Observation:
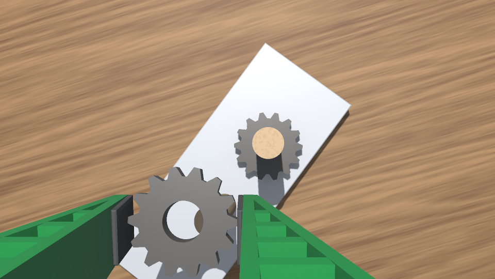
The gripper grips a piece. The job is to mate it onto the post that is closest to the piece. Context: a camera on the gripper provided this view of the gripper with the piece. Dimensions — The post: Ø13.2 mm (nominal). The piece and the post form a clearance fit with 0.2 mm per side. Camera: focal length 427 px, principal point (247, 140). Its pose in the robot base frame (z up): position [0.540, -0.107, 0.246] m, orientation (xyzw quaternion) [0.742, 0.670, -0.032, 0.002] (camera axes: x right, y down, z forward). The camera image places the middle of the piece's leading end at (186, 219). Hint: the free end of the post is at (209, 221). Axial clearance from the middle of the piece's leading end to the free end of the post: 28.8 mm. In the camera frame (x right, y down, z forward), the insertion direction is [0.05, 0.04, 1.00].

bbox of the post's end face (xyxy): [194, 205, 225, 237]
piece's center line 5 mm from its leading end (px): (184, 220)
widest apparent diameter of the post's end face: 32 px
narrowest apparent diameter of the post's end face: 31 px
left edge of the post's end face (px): (194, 221)
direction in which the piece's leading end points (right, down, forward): [0.00, 0.09, 1.00]
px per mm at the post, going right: 2.4
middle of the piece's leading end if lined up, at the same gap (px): (198, 233)
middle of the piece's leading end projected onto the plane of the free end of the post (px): (199, 209)

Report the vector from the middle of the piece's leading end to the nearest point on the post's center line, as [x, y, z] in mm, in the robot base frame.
[5.4, 3.8, 0.0]

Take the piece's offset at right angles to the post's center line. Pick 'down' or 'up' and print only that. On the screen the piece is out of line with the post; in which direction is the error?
up

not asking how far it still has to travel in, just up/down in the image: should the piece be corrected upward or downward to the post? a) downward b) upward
a

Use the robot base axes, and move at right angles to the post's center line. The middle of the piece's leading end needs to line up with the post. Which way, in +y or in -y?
+y

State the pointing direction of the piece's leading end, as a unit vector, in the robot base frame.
[0.05, -0.06, -1.00]

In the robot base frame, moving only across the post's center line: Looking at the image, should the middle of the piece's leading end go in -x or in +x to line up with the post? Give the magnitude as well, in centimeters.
0.5 cm +x
